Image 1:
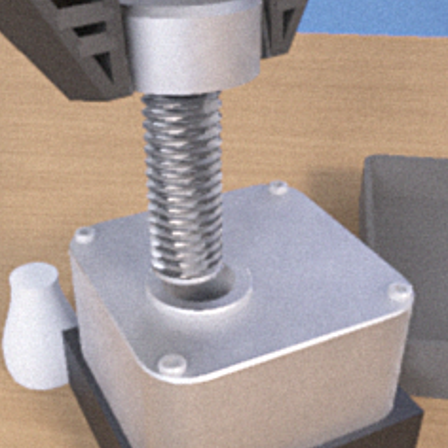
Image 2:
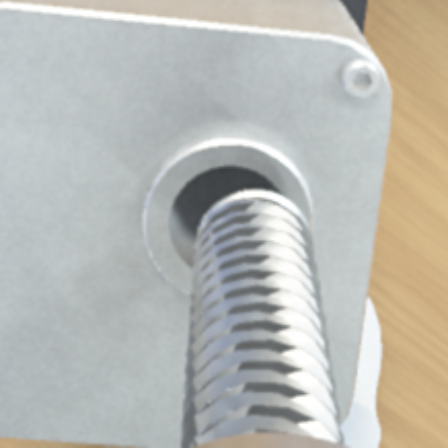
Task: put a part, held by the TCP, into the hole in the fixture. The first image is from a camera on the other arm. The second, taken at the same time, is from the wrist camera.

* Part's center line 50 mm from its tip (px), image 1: (179, 36)
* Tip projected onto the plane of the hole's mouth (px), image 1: (187, 284)
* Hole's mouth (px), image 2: (228, 223)
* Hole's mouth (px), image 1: (199, 279)
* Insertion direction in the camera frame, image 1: [0.00, 0.82, 0.57]
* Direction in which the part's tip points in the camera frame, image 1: [0.02, 0.87, 0.50]
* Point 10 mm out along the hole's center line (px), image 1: (198, 242)
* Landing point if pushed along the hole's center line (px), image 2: (251, 220)
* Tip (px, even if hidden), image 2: (253, 239)
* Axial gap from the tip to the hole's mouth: 4.6 mm
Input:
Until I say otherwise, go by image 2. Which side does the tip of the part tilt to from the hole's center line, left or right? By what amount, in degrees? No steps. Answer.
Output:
Right, 2 degrees
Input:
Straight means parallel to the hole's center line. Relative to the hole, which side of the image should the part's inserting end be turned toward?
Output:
Left
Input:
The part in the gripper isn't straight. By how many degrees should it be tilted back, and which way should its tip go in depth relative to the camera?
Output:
5°, tip away from the camera
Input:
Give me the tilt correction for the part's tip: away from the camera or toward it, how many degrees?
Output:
Away from the camera, 5°
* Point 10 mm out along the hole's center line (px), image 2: (231, 266)
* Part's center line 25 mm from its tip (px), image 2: (260, 397)
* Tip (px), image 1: (187, 267)
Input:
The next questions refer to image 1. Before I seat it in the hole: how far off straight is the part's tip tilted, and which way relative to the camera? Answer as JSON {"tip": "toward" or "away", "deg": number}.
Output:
{"tip": "toward", "deg": 5}
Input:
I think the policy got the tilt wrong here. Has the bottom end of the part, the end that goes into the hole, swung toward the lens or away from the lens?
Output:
toward
